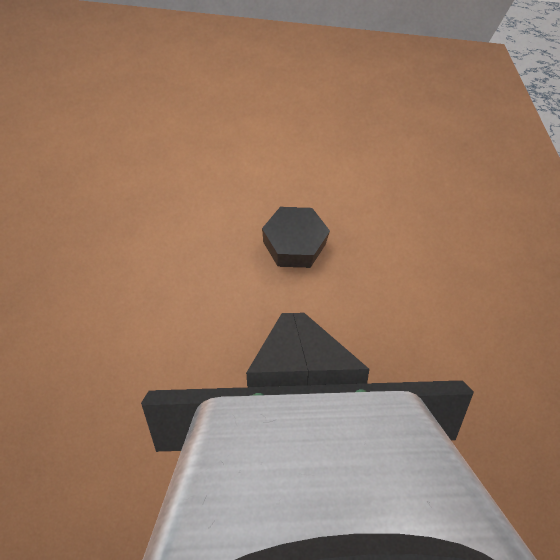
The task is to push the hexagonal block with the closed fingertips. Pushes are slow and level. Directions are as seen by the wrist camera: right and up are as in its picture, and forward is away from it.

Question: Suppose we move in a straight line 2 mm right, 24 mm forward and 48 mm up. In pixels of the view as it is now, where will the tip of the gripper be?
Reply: (294, 248)

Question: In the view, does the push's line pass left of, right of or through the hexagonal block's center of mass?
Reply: Through it

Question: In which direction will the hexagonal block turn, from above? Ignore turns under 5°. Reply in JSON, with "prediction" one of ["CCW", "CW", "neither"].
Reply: {"prediction": "neither"}

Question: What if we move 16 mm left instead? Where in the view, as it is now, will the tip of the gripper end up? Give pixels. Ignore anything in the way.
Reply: (267, 318)

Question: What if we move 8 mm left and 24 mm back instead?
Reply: (279, 327)

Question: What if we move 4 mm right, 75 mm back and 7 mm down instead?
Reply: (321, 385)
